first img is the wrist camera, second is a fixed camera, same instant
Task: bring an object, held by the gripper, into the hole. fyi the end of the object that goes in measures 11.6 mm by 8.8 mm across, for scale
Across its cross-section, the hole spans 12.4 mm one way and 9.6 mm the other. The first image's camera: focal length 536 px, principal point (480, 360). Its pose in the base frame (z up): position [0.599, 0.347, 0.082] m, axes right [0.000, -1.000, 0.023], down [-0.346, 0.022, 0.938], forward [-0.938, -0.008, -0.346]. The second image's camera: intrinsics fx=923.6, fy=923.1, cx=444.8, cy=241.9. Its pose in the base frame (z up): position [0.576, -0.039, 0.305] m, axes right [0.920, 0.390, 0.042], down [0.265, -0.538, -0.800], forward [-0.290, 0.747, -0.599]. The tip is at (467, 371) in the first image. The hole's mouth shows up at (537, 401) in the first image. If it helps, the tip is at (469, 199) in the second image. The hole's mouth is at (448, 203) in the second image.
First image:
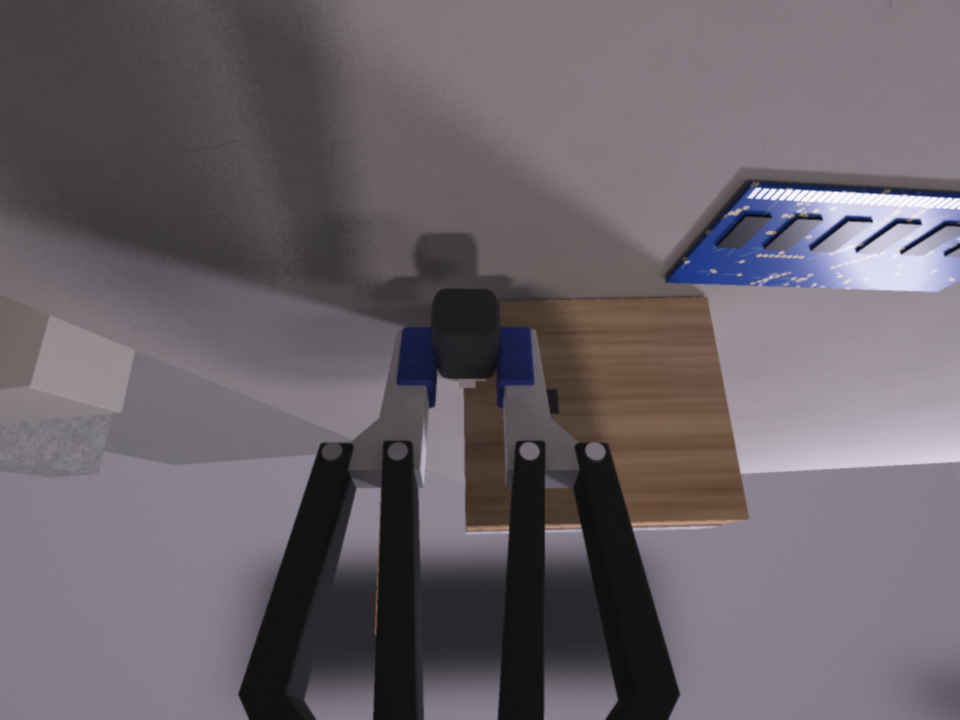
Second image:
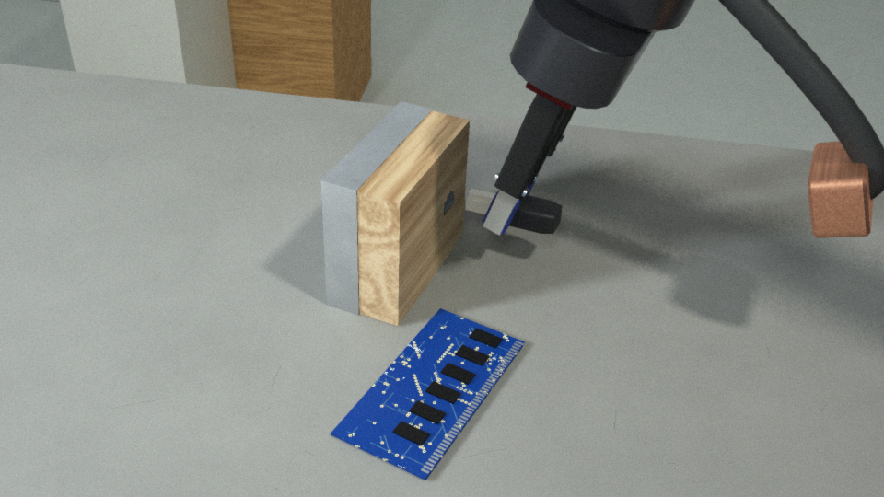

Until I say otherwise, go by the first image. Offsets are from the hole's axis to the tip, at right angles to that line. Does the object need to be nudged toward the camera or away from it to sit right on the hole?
Toward it
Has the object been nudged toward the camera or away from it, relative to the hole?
Away from it
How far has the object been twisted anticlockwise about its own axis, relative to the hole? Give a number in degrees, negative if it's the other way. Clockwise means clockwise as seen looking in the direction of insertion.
-1
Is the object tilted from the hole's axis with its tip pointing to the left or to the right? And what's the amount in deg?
Left, 1 degree
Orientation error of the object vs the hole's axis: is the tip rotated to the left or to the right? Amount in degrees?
Left, 1 degree
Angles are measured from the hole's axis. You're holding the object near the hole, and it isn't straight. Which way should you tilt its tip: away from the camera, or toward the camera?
toward
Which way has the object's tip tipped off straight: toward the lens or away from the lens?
Away from the lens, by 3°.
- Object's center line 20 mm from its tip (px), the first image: (466, 351)
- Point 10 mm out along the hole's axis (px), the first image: (540, 392)
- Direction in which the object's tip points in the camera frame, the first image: [-0.01, 0.30, 0.95]
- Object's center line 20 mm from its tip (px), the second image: (504, 207)
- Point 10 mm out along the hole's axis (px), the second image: (466, 208)
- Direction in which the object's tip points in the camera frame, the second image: [-0.92, -0.23, 0.33]
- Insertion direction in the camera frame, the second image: [-0.92, -0.27, 0.29]
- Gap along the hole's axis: 3 mm
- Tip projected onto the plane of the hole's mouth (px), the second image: (463, 197)
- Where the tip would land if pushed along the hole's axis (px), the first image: (467, 374)
